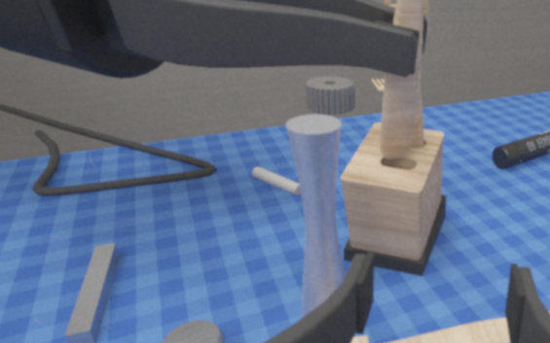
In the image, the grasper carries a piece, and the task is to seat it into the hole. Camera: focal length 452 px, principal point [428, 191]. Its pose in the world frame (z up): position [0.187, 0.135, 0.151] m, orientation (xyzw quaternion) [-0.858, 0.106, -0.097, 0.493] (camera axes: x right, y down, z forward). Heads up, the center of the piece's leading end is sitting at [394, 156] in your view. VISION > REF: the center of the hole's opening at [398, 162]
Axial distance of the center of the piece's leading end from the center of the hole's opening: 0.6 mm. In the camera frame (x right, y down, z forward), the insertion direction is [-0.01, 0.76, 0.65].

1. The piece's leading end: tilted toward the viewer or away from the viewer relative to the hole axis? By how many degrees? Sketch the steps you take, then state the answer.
Leading end at [394, 156]
50 mm back along its center line: [404, 61]
If it were straight, that would be at [390, 57]
The difference has a component of 3.1 px toward the viewer
At about 1.06 px/mm, that's 3.1 / 1.06 = 2.9 mm
Its rear end leans asin(2.9 / 50) = 3° that way, so its leading end points away from the viewer
Answer: Away, 3°
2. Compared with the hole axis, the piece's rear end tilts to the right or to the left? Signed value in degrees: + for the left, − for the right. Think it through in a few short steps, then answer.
Leading end at [394, 156]
50 mm back along its center line: [404, 61]
If it were straight, that would be at [390, 57]
The difference has a component of 13.8 px to the right
At about 2.46 px/mm, that's 13.8 / 2.46 = 5.6 mm
Its rear end leans asin(5.6 / 50) = 6° that way, so its leading end points to the left
Answer: -6
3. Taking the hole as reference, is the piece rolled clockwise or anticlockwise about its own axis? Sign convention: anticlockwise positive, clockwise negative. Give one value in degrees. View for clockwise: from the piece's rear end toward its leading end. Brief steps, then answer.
Across its leading end, its midline runs from [385, 157] to [403, 155]
Matched to the hole, that would run from [385, 153] to [403, 158]
So it's rolled about 32° anticlockwise
Answer: +32
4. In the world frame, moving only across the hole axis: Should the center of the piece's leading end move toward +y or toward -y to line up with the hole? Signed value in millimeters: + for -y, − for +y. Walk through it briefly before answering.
Move to the right ≈ 1.7 mm, along [0.98, -0.20, 0.06]
Move away from the viewer ≈ -4.6 mm, along [0.19, 0.96, 0.19]
y: 1.7 × -0.2 + -4.6 × 0.96 = -4.8 mm
Answer: +4.8
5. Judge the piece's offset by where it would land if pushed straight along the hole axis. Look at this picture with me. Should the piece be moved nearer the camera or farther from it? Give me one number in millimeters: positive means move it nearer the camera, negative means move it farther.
+4.6 mm
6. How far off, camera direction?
4.6 mm too far from the camera.
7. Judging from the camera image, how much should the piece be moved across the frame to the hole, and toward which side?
1.7 mm toward the right
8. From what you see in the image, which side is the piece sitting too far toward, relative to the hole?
The left
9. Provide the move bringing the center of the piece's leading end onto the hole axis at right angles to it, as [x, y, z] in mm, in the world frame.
[0.8, -4.8, -0.8]
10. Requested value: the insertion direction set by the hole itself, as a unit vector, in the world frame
[0.10, 0.17, -0.98]
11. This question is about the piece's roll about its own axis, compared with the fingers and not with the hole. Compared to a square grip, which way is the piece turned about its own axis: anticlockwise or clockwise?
Anticlockwise
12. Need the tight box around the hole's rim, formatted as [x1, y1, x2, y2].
[379, 156, 416, 170]
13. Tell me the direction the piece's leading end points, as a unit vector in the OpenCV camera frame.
[-0.13, 0.72, 0.68]
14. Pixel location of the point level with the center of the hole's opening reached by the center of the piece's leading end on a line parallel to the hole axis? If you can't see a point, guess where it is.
[394, 157]
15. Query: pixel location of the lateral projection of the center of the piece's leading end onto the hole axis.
[398, 161]
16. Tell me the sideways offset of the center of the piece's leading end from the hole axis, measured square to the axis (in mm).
4.9 mm
